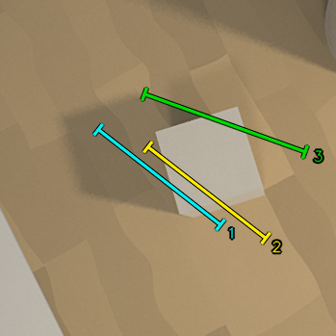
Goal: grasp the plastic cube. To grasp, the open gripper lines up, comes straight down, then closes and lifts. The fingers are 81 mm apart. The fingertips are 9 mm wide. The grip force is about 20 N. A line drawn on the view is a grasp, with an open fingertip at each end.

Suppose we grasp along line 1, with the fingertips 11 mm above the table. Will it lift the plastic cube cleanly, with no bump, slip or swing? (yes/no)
no
